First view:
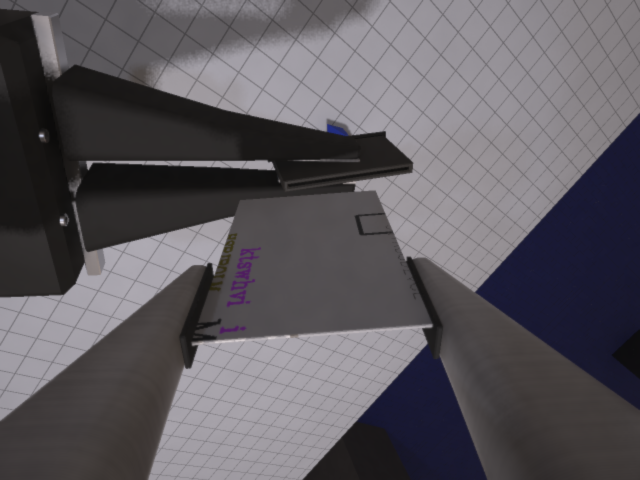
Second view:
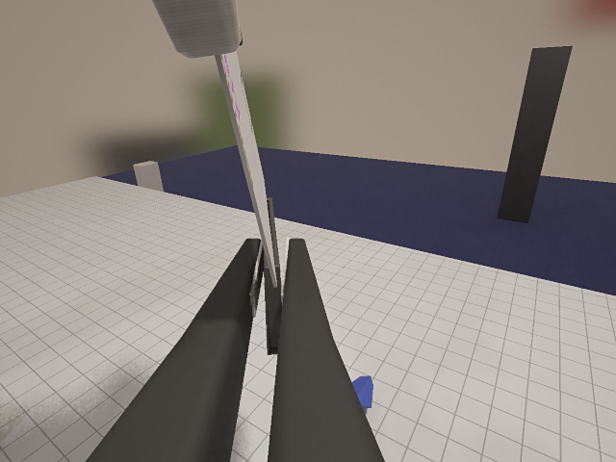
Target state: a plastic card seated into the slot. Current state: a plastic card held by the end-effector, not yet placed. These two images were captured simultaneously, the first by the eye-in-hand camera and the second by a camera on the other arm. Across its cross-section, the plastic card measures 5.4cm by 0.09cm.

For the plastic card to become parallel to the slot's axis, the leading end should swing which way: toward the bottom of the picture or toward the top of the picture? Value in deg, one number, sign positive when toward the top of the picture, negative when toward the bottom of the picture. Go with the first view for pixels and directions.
7
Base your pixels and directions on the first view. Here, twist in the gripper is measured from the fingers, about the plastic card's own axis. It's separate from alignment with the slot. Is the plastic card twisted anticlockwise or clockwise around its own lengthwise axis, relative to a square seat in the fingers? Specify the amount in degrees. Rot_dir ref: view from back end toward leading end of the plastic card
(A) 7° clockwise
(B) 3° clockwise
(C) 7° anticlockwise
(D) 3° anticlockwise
D
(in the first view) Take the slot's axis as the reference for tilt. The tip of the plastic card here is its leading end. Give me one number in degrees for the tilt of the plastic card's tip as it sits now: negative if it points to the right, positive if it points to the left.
-12°
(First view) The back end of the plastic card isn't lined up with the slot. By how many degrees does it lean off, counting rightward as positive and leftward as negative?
-12°
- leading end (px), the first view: [307, 196]
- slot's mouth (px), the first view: [350, 177]
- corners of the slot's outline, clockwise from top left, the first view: [290, 184], [407, 167], [407, 170], [290, 187]
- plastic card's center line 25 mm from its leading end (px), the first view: [308, 222]
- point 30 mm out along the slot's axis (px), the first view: [375, 210]
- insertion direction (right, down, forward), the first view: [-0.26, -0.52, 0.81]
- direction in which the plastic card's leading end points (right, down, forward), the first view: [-0.04, -0.44, 0.90]
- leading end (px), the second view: [268, 223]
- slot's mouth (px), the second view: [268, 225]
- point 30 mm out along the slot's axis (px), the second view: [263, 149]
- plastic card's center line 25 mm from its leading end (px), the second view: [252, 154]
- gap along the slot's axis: 11 mm
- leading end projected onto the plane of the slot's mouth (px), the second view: [270, 254]
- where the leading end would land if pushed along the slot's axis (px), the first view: [301, 183]
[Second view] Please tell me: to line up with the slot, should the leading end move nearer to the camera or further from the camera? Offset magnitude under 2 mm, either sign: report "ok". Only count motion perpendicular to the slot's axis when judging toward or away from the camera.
further
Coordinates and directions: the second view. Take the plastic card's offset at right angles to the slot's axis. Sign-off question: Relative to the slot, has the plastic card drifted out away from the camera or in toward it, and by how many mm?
In toward the camera, 22 mm
